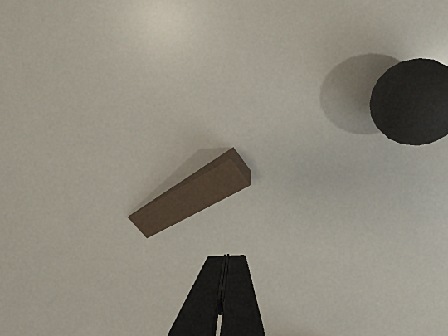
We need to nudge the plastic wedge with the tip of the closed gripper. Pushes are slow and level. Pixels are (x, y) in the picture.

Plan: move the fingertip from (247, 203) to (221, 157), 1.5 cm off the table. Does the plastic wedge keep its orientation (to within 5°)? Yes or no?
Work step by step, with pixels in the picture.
In the picture, it goes mostly up.
The center of mass is at (201, 189).
The push's line passes right of the center of mass.
Pushing up, right of the center of mass, turns it counterclockwise.
Answer: No
